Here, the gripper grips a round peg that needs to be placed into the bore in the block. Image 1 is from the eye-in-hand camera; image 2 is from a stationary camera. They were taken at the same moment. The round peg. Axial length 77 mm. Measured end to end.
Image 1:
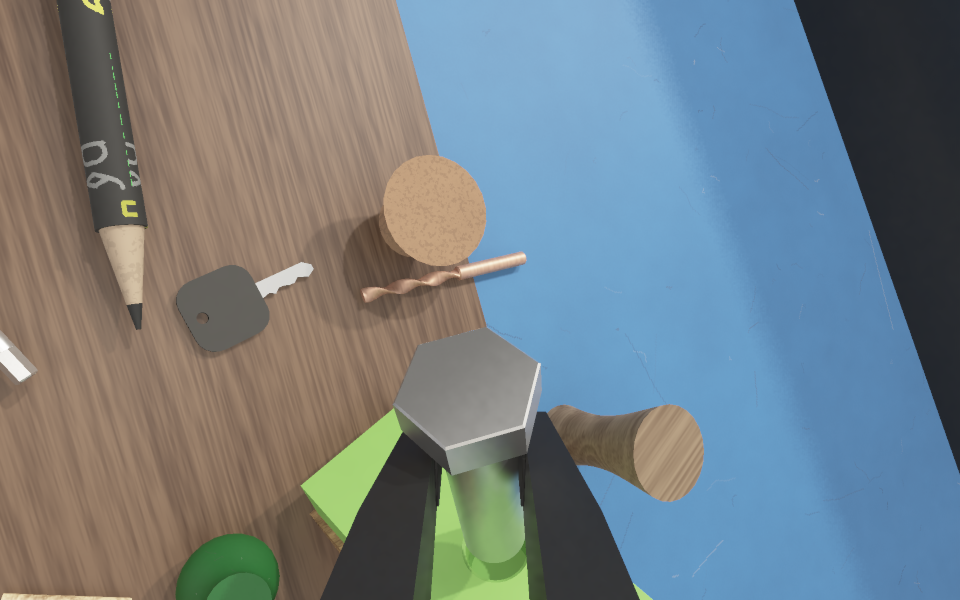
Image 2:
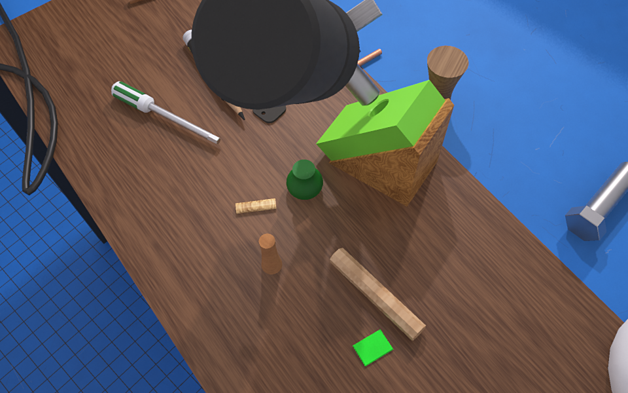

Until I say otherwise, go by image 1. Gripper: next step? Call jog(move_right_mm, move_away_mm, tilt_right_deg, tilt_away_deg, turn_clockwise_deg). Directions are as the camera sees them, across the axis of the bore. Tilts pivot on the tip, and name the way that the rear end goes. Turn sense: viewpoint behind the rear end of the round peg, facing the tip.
jog(-0.4, -0.1, 0, 0, 0)
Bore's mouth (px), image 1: (496, 546)
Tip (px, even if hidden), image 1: (495, 534)
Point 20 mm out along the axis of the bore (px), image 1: (490, 519)
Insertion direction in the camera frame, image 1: [0.09, 0.69, 0.72]
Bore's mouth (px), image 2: (378, 107)
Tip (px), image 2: (371, 99)
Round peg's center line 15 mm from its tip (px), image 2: (360, 85)
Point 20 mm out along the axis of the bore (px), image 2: (363, 89)
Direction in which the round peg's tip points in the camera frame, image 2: [0.64, 0.68, 0.36]
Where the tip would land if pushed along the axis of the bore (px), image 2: (378, 107)
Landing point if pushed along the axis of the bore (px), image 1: (497, 546)
